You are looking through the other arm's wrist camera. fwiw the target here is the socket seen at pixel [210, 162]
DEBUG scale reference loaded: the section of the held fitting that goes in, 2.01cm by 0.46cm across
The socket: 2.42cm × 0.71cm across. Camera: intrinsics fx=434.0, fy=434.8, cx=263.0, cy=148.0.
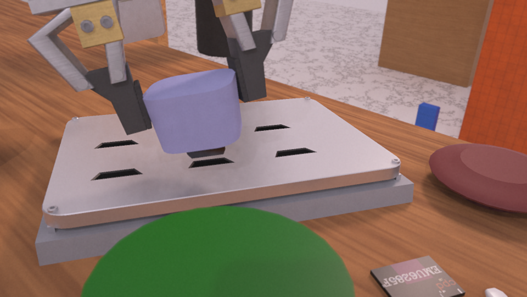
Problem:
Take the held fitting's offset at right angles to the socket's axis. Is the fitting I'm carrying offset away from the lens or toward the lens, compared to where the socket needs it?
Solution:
It's offset toward the lens.

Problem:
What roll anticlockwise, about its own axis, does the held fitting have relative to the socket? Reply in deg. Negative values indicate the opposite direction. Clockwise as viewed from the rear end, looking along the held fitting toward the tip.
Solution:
-20

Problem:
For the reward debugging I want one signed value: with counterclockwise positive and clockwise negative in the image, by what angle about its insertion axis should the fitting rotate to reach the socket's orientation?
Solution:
20°

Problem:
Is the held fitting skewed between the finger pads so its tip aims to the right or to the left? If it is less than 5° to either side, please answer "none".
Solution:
none

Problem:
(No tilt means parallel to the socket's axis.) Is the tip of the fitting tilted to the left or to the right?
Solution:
The tip is tilted to the right.

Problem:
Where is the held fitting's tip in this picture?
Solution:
[208, 154]

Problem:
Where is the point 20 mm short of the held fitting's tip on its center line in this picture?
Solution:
[199, 119]

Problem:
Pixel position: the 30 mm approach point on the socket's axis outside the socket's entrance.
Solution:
[208, 111]

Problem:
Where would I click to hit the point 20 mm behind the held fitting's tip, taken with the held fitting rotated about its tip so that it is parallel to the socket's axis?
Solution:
[206, 117]

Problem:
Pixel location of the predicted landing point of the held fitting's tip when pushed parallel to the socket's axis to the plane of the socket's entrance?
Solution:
[209, 175]
